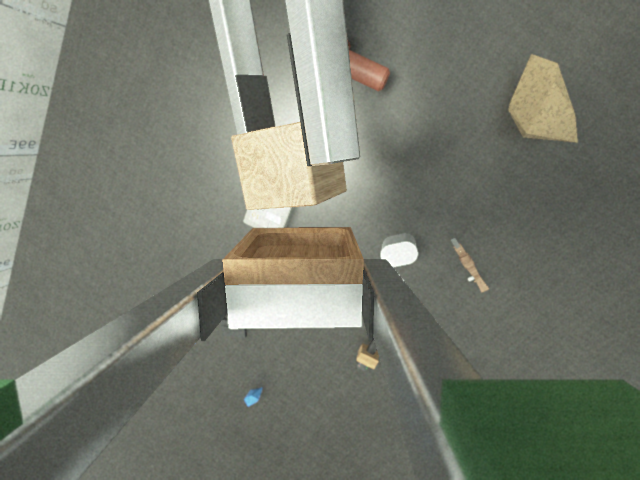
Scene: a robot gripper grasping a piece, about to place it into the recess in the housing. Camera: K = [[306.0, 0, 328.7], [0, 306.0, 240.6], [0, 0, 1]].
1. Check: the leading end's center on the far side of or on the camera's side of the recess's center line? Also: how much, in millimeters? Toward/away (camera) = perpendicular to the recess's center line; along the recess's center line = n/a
14 mm to the far side

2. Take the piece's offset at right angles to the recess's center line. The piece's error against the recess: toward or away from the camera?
Away

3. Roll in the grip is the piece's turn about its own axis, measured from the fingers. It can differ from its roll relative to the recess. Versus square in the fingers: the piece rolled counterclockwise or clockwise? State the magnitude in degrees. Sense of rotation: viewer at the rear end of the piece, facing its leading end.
27° counterclockwise

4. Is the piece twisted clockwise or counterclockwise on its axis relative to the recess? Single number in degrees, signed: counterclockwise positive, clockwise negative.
-26

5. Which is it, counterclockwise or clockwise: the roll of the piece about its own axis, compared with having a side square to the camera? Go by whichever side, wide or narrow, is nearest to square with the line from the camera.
clockwise

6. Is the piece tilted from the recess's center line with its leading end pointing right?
yes
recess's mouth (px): (298, 240)
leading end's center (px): (299, 200)
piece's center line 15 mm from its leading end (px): (293, 165)
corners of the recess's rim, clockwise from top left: (259, 229), (343, 228), (351, 255), (236, 256)
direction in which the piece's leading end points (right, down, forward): [0.14, 0.95, 0.27]
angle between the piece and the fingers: 0°
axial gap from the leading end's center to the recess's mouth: 14 mm
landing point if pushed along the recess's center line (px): (300, 231)
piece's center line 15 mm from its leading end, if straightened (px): (298, 165)
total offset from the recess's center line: 14 mm
